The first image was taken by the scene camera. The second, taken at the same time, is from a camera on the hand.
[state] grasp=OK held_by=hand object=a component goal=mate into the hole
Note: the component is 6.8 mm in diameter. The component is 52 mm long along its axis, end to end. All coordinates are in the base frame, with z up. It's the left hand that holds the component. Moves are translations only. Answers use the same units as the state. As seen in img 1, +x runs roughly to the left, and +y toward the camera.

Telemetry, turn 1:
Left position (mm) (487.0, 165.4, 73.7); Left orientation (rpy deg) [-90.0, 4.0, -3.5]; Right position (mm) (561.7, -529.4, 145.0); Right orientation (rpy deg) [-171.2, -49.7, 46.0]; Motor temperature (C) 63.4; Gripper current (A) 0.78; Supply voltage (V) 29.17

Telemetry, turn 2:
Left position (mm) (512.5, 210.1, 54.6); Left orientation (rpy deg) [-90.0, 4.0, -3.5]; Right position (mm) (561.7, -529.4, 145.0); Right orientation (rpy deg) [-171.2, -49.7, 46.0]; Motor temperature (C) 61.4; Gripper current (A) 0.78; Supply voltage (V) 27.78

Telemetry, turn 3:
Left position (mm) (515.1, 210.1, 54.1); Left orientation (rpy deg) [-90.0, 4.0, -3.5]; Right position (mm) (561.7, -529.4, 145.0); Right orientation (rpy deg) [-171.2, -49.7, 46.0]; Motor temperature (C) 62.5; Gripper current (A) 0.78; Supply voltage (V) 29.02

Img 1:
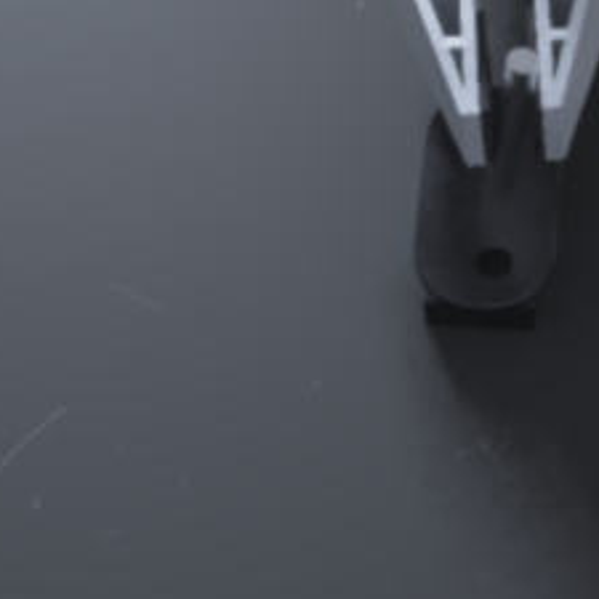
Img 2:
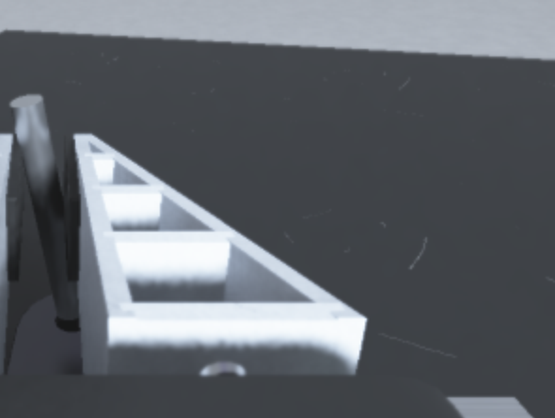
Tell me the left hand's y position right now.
210.1
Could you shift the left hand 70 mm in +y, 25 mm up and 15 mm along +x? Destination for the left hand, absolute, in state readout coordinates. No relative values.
(530.1, 280.1, 79.1)
